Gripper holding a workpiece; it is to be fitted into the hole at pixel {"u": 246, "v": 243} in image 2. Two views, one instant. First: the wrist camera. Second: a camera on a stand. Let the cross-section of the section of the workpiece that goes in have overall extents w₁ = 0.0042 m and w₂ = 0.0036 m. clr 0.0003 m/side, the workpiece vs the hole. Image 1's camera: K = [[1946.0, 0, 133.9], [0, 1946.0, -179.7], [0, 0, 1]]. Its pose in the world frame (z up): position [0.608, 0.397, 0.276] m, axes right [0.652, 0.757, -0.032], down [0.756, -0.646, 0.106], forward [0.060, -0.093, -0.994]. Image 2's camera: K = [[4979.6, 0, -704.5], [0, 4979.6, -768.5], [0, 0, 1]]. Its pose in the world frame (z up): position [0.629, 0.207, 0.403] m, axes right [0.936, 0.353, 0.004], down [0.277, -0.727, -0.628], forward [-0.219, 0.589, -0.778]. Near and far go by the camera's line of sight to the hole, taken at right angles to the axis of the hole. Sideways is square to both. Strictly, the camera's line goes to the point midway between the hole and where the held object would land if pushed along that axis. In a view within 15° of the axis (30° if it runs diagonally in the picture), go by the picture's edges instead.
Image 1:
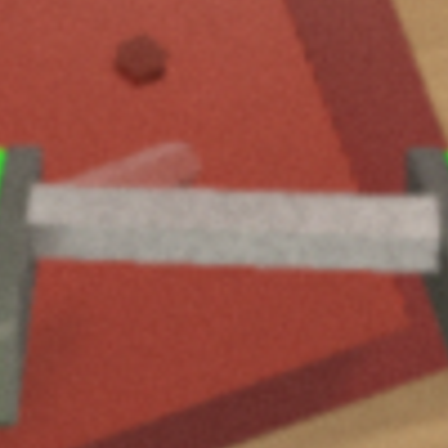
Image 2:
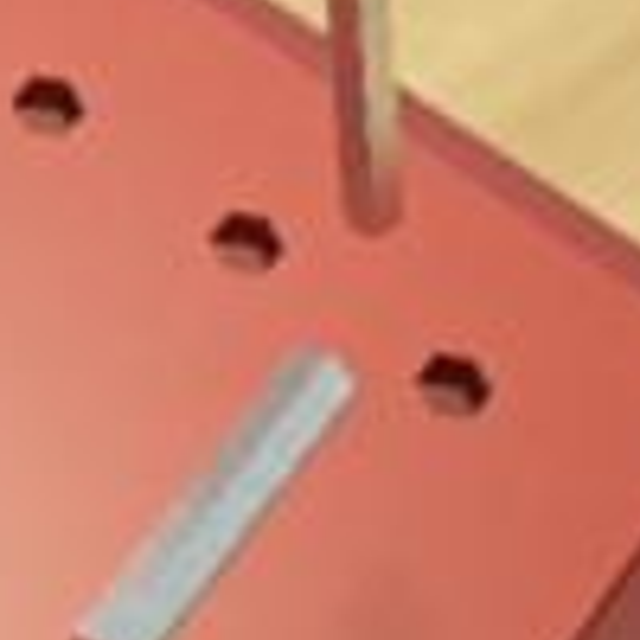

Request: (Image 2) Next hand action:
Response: Tilt the workpiece's rear end 14 deg to the right and 4 deg nearer to the camera, pivoting on its tip. Turn it 22 deg anticlockwise, as seen from its rear end. Shift the workpiece 6.7 mm to the left and 1.2 mm further from the camera. Then slide it straight in.
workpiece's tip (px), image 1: (176, 167)
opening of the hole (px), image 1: (140, 61)
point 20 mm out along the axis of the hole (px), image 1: (133, 122)
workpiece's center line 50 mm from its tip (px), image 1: (83, 215)
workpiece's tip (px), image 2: (372, 213)
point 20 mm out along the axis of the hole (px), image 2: (297, 88)
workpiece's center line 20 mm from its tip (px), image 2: (358, 10)
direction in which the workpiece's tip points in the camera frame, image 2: [0.18, 0.73, 0.66]
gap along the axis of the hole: 11.0 mm
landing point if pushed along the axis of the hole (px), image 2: (342, 296)
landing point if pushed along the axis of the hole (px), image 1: (177, 130)

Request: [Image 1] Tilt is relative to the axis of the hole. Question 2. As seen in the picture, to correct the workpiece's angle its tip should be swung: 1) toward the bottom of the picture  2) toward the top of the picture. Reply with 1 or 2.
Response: 2
